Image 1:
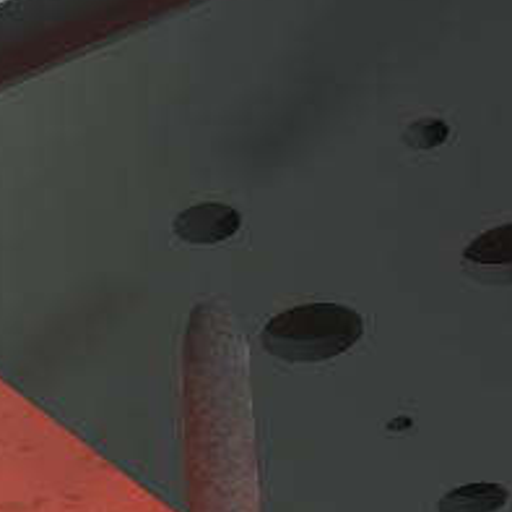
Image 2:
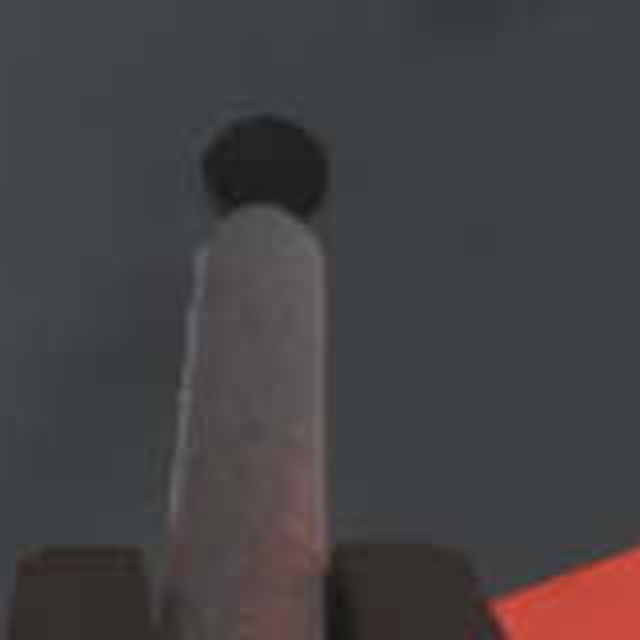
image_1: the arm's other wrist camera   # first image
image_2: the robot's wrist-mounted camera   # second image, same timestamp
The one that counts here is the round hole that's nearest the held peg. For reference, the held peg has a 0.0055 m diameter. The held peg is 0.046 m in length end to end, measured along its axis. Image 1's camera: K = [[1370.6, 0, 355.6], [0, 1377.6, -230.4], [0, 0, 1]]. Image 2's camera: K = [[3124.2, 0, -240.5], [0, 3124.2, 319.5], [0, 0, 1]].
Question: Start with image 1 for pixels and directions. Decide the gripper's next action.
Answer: It's lined up and straight, so slide it straight in.
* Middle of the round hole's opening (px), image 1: (207, 223)
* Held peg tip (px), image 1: (212, 313)
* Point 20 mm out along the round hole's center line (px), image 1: (219, 445)
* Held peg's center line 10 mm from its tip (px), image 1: (218, 430)
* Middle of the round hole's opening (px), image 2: (264, 176)
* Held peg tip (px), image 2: (261, 243)
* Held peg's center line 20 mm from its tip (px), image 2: (252, 428)
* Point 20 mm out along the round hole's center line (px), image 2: (254, 341)
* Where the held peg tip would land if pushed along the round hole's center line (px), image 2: (265, 176)
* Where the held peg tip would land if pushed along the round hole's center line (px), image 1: (207, 223)
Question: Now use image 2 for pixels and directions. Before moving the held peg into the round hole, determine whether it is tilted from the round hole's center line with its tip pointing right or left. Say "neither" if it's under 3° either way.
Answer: neither
